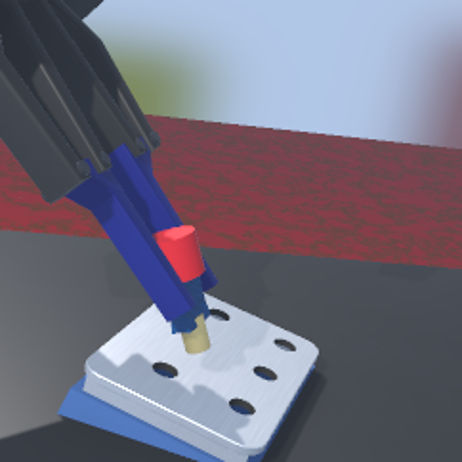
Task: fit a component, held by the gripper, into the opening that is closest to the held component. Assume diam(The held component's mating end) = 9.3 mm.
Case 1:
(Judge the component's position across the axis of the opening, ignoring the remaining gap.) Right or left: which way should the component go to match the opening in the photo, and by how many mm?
Left, 8.7 mm

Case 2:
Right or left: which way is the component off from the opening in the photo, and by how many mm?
Right, 8.7 mm

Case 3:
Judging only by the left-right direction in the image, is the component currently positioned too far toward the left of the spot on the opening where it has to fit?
No

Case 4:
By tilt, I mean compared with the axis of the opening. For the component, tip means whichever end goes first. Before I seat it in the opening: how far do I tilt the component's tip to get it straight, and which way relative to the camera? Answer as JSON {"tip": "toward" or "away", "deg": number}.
{"tip": "away", "deg": 3}

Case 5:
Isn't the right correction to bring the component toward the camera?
Yes

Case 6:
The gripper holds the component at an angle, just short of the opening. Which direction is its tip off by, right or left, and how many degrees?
Right, 32 degrees

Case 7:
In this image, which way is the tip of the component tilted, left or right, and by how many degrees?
Right, 32 degrees

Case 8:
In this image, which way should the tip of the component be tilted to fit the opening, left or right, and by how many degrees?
Left, 32 degrees
